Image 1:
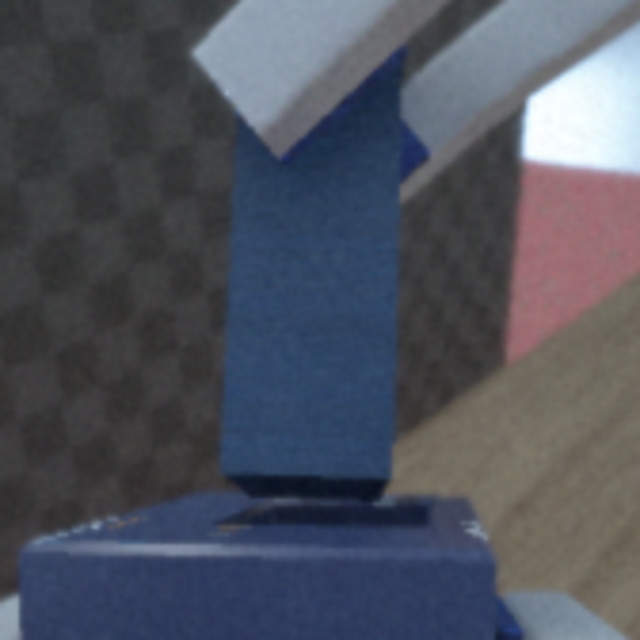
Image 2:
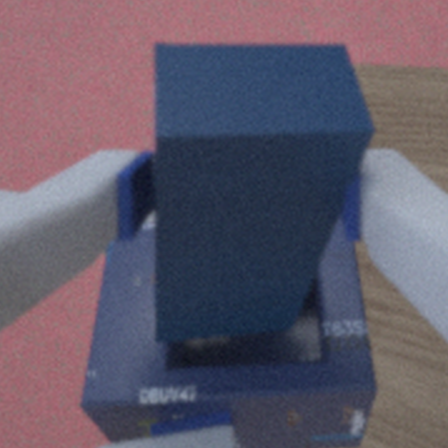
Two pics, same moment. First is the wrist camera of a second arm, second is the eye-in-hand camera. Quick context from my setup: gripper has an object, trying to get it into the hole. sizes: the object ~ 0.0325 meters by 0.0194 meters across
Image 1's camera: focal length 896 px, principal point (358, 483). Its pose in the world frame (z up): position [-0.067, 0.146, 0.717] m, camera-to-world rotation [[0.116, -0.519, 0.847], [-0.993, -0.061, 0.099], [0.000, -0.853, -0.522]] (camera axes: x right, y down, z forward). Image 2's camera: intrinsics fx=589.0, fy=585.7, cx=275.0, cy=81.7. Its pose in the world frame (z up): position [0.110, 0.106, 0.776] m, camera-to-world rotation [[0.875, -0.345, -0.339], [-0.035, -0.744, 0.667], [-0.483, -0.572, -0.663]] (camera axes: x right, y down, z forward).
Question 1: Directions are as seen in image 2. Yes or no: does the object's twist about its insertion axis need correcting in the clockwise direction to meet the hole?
Yes

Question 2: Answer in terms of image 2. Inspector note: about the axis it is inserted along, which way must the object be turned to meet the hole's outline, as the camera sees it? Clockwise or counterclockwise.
clockwise

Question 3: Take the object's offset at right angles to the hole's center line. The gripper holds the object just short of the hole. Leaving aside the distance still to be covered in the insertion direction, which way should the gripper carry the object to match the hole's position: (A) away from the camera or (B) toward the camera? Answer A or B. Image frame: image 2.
B

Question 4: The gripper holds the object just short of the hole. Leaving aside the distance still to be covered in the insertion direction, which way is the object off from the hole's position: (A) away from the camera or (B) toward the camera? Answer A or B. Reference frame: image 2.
A

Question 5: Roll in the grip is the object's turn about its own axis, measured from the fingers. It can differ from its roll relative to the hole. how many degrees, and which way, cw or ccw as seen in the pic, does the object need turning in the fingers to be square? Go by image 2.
9° cw

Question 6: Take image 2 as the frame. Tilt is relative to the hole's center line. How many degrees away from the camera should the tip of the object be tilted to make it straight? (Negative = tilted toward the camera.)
-2°

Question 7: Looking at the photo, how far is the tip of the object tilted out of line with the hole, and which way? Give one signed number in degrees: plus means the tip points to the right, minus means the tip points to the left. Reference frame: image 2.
-9°
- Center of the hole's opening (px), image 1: (338, 510)
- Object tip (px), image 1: (311, 489)
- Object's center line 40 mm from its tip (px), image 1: (321, 193)
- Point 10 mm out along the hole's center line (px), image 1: (339, 437)
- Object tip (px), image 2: (221, 296)
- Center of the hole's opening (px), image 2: (247, 312)
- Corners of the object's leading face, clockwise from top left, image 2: (154, 264), (279, 255), (292, 329), (155, 343)
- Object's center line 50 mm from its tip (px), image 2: (243, 180)
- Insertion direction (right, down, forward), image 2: [0.02, 0.70, 0.71]
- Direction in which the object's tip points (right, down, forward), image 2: [-0.15, 0.69, 0.71]
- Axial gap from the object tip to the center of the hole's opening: 3 mm
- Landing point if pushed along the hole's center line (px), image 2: (222, 302)
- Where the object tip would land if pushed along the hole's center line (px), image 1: (311, 514)

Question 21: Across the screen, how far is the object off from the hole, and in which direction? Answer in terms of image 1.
4 mm to the left

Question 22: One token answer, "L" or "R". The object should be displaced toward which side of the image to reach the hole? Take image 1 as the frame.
R
